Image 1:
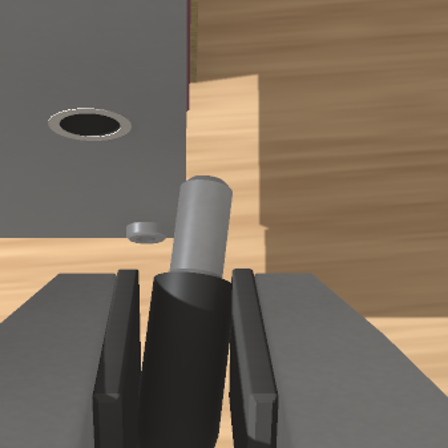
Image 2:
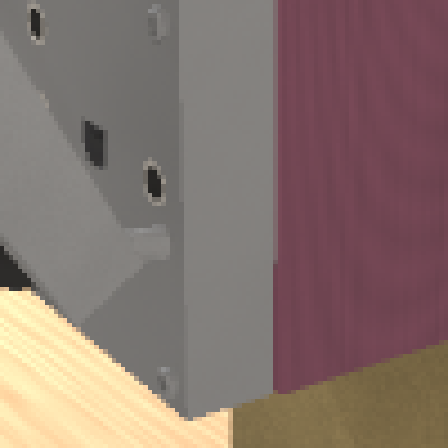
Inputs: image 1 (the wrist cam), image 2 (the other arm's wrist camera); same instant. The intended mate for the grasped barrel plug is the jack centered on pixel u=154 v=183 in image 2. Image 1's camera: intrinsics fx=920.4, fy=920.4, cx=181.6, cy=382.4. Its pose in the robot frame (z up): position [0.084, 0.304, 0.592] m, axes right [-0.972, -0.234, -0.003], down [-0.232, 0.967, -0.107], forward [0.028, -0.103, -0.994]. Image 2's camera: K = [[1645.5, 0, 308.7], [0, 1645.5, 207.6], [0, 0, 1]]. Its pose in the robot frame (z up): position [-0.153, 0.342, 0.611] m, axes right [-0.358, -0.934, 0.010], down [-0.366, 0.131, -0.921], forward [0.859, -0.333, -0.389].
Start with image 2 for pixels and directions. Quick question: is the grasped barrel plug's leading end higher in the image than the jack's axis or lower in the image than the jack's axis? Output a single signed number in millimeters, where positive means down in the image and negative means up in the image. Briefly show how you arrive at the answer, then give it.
Tip at (169,241), jack at (154,183)
Gap along the axis ≈ 4.0 mm
Pushed straight in, it lands at (189,236)
Its miss has a component of 59.8 px down in the image
Scale that way ≈ 5.9 px/mm
Offset = 59.8 / 5.9 = 10.1 mm
Answer: +10.1

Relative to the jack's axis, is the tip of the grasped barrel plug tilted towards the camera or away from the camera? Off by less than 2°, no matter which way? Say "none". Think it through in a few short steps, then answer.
Tip at (169,241)
20 mm back along its center line: (54,258)
If it were straight, that would be at (60,269)
The difference has a component of 4.4 px away from the camera
At about 2.44 px/mm, that's 4.4 / 2.44 = 1.8 mm
Its back end leans asin(1.8 / 20) = 5° that way, so its tip points towards the camera
Answer: Towards

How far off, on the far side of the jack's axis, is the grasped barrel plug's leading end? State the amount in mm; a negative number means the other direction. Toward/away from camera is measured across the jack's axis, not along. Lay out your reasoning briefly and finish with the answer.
Image 2: tip at (169,241), jack at (154,183)
Image 1: tip at (207,182), jack at (90,125)
Let g be the gap along the axis, d the offset away from image 2's camera, and s the offset downward in image 2
s ≈ 10.1 mm
In image 2 it looks -0.2 mm out along the axis: 0.89 g + 0.45 d - 0.01 s = -0.2
In image 1 it looks 12.3 mm across the axis (right is positive): -0.85 d + 0.53 s = 12.3
Solving: g = 4.0 mm, d = -8.2 mm
Answer: -8.2

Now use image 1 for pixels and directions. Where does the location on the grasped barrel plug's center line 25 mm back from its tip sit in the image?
(177,418)

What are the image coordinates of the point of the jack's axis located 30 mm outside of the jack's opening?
(86,428)

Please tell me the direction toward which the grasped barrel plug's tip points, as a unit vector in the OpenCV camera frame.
[0.12, -0.98, 0.15]

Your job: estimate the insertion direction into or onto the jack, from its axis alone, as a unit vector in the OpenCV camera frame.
[0.00, -0.99, 0.11]

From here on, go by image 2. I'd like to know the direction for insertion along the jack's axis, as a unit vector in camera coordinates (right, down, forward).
[0.82, -0.21, 0.52]

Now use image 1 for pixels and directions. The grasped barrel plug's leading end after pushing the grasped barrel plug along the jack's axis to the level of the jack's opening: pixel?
(207,145)
